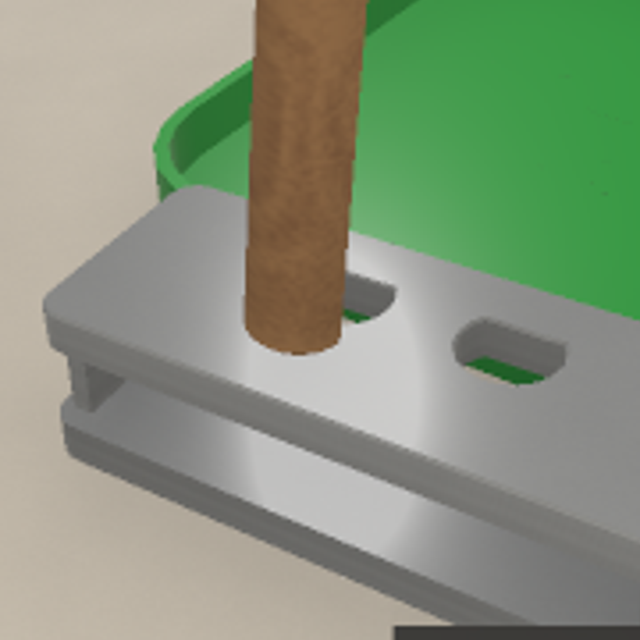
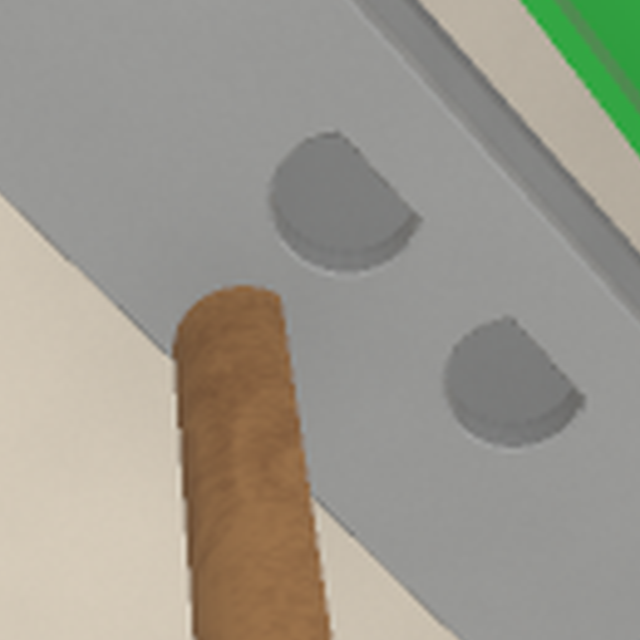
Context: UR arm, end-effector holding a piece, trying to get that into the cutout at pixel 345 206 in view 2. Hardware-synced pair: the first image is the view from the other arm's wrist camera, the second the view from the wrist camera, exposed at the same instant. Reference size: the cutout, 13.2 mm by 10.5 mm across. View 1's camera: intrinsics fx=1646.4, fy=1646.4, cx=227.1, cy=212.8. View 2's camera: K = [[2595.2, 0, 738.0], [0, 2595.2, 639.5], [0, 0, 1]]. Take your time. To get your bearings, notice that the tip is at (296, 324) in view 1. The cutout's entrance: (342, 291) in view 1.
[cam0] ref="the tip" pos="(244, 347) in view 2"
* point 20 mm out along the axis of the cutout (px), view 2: (345, 295)
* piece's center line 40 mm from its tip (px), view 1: (314, 23)
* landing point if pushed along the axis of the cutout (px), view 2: (246, 323)
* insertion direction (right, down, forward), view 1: [0.07, 0.84, 0.54]
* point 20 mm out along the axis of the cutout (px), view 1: (336, 156)
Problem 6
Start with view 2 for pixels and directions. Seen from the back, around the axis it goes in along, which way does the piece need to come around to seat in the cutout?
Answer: Counterclockwise
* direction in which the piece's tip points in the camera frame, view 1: [-0.02, 0.83, 0.56]
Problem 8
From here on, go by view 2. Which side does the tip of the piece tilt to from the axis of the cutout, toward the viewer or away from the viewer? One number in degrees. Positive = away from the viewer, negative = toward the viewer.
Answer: -2
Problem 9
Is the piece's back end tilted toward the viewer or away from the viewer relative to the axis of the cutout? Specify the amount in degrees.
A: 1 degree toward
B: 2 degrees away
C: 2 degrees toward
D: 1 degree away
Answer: B
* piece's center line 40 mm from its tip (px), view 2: (272, 583)
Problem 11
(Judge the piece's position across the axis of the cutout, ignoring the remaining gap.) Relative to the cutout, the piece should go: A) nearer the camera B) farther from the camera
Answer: A
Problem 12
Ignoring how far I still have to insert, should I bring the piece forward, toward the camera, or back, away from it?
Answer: I should bring it forward.
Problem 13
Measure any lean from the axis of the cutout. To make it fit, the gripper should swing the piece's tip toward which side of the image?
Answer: Right
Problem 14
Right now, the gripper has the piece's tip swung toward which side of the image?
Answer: Left
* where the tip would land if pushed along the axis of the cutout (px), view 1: (298, 359)
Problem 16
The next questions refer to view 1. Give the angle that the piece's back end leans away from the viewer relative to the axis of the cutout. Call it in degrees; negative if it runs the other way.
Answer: -1
